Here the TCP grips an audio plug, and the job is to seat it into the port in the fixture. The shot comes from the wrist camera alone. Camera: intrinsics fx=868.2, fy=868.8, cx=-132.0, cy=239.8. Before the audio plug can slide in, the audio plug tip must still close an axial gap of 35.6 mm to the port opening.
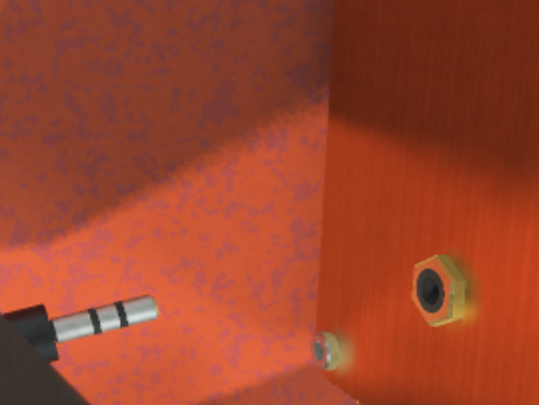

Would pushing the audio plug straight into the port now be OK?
Not yet. Swing the audio plug's tail end 11.2° up in the image and 6.9° towards the camera, pivoting on its leading end. Then push it straight in.
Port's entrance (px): (430, 290)
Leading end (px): (155, 305)
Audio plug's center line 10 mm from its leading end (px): (80, 324)
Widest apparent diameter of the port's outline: 29 px
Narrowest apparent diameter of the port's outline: 18 px
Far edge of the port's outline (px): (421, 291)
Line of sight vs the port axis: 58.8°
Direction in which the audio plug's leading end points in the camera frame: [0.96, -0.26, -0.12]
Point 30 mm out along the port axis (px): (198, 303)
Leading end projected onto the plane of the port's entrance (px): (430, 291)
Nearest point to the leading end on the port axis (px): (155, 305)
